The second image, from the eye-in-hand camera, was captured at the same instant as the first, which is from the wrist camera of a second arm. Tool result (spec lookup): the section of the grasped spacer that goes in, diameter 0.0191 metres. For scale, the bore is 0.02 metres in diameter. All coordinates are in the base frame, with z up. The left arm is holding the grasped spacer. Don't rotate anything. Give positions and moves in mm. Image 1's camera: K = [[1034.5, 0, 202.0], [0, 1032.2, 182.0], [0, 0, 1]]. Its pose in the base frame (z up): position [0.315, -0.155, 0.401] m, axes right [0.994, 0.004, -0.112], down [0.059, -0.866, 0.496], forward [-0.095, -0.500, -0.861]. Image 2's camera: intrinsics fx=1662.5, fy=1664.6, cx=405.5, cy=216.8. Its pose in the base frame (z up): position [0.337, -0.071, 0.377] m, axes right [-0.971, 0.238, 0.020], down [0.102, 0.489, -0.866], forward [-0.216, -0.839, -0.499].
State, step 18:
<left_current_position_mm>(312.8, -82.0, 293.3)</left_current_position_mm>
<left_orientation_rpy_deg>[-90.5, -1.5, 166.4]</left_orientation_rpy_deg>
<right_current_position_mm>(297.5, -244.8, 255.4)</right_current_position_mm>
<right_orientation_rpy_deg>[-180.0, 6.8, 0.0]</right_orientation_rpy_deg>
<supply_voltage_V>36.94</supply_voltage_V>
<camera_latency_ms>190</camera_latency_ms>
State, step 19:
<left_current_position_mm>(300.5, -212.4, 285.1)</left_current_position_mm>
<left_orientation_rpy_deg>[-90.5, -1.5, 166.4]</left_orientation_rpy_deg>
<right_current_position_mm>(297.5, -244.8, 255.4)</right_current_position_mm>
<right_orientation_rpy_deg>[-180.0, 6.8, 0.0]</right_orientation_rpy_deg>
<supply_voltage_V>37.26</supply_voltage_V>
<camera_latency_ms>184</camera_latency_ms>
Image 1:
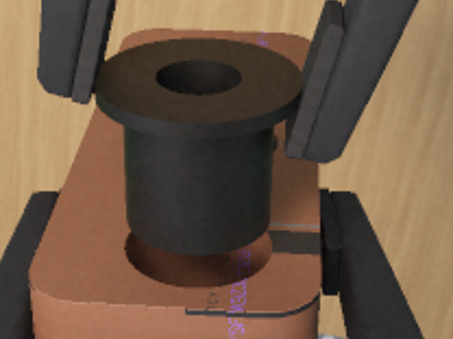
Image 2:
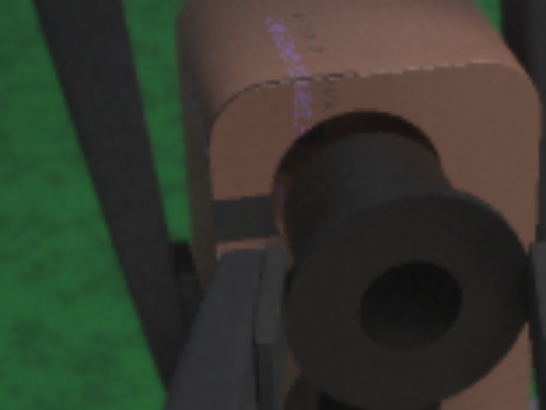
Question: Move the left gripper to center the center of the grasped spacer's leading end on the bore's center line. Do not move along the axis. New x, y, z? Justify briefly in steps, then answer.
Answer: Now at (300.5, -212.4, 285.1)
Move by (0.0, 0.0, -0.2)
x: 300.5 + 0.0 = 300.5
y: -212.4 + 0.0 = -212.4
z: 285.1 - 0.2 = 284.9
=> (300.5, -212.4, 284.9)
